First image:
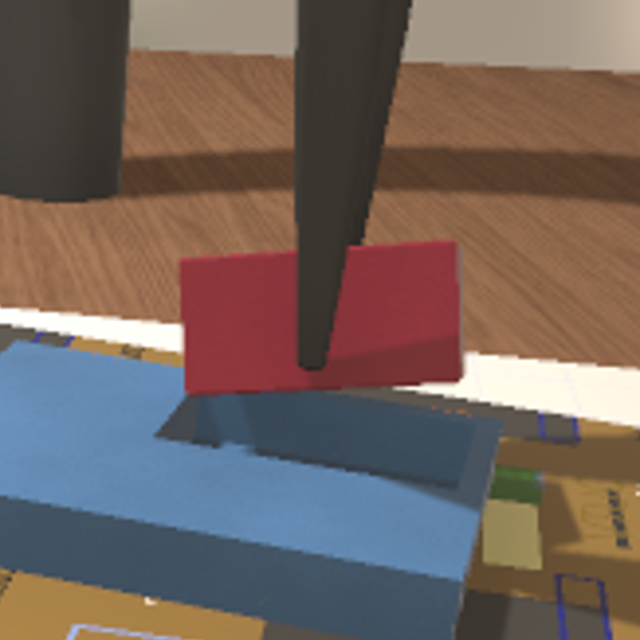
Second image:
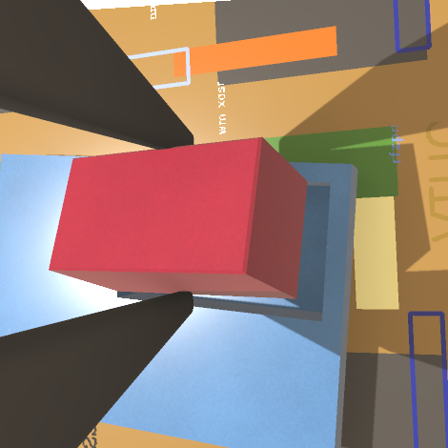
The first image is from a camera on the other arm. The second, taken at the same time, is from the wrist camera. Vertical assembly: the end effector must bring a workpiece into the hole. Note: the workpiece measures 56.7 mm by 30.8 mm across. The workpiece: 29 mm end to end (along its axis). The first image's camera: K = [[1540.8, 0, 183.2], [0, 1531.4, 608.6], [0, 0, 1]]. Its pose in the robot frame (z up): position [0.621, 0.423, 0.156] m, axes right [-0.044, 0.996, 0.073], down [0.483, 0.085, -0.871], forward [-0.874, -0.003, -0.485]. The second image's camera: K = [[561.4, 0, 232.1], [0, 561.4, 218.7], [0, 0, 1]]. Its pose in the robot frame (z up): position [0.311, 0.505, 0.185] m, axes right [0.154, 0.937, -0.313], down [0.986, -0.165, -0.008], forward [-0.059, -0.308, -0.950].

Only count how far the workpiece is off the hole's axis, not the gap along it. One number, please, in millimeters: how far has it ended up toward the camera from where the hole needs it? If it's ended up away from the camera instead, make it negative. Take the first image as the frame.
-1.2 mm
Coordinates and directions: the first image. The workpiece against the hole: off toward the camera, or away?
away
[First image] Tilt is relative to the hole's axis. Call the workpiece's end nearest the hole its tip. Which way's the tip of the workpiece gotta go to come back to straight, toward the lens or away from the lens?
Away
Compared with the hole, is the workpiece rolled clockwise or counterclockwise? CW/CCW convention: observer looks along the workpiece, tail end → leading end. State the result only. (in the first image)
Counterclockwise
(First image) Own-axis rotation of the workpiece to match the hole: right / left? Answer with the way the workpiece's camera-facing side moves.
Left
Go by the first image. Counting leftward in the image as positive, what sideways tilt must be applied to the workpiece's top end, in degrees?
-9.4°
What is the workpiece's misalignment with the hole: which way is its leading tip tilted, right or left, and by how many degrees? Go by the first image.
Right, 9.4 degrees
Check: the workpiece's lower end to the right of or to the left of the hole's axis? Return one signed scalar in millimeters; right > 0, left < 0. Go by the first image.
0.9
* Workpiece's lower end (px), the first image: (329, 387)
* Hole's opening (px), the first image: (319, 430)
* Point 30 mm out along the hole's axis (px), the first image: (336, 297)
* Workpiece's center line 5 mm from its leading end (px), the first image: (328, 364)
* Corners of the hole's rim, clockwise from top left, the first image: (199, 378), (476, 424), (457, 490), (152, 437)
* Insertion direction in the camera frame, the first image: [-0.07, 0.87, 0.49]
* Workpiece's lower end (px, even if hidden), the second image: (207, 240)
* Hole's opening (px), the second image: (217, 243)
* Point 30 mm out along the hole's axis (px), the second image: (175, 248)
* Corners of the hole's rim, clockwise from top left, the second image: (123, 174), (330, 182), (322, 321), (117, 297)
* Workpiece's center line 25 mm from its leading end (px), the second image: (155, 212)
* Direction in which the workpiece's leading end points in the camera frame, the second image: [0.47, 0.30, 0.83]
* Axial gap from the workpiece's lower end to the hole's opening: 9.8 mm
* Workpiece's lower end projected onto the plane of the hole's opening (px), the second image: (219, 239)
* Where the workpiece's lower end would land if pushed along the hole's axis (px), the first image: (324, 429)
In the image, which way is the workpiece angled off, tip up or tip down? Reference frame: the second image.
Tip down
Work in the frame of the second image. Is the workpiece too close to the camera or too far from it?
Too close
